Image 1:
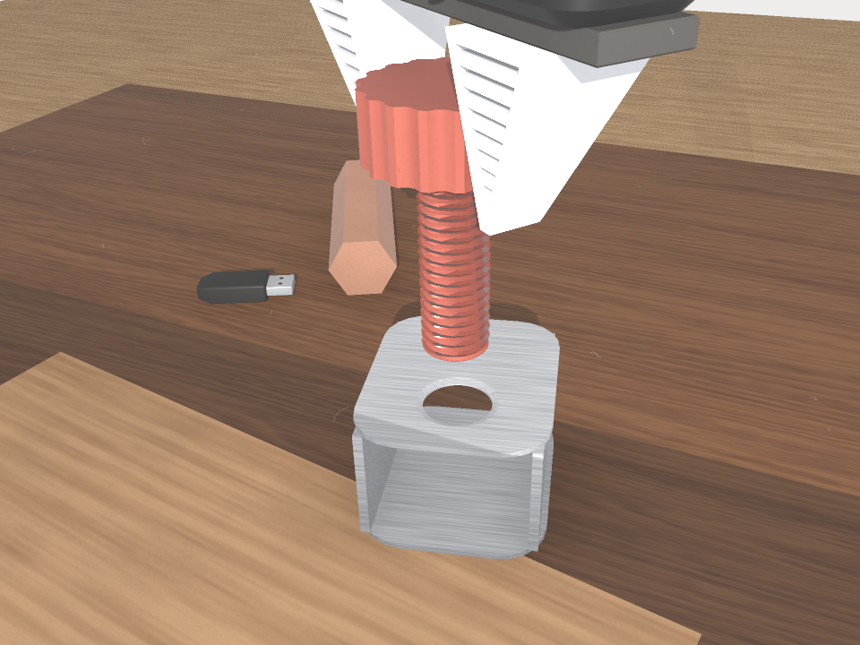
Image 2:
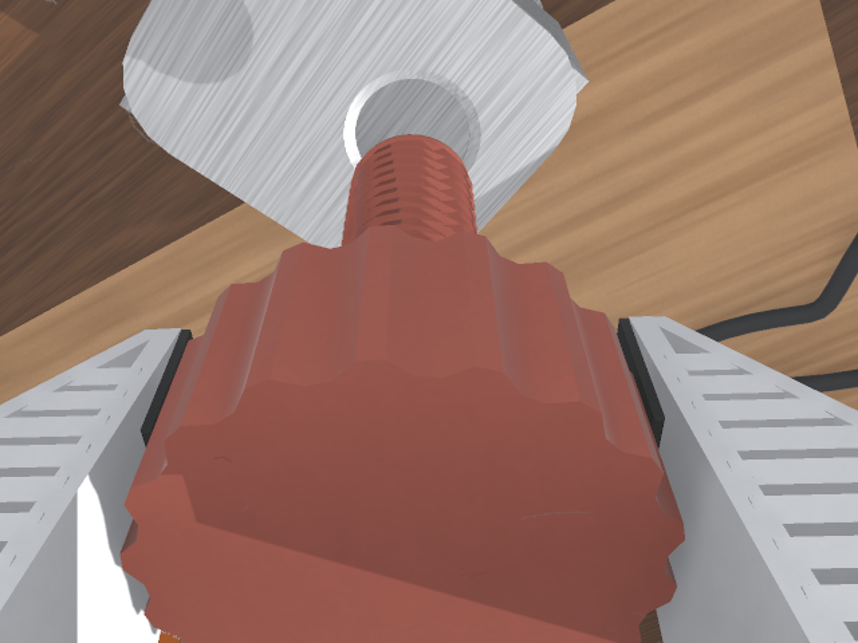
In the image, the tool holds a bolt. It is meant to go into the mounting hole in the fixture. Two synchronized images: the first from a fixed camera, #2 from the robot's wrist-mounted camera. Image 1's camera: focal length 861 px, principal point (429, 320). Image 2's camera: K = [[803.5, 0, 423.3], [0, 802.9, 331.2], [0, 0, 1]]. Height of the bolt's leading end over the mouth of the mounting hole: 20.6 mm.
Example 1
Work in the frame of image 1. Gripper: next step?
It's lined up and straight, so slide it straight in.
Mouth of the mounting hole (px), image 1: (457, 401)
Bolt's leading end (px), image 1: (455, 344)
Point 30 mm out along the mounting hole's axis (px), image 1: (456, 316)
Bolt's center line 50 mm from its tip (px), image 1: (453, 183)
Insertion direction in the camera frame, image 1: [0.03, 0.86, 0.52]
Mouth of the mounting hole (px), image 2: (412, 137)
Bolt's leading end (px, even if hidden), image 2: (411, 188)
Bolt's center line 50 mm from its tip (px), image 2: (407, 383)
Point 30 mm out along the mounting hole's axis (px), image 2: (411, 213)
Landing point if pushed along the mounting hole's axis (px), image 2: (412, 139)
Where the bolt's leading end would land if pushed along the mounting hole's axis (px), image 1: (456, 401)
